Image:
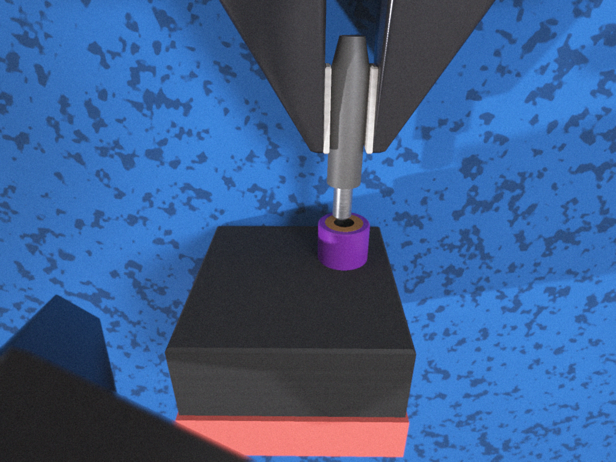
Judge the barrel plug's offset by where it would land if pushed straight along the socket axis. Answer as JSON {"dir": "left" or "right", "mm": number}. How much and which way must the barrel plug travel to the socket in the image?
{"dir": "right", "mm": 0.8}
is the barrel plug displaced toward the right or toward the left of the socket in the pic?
toward the left
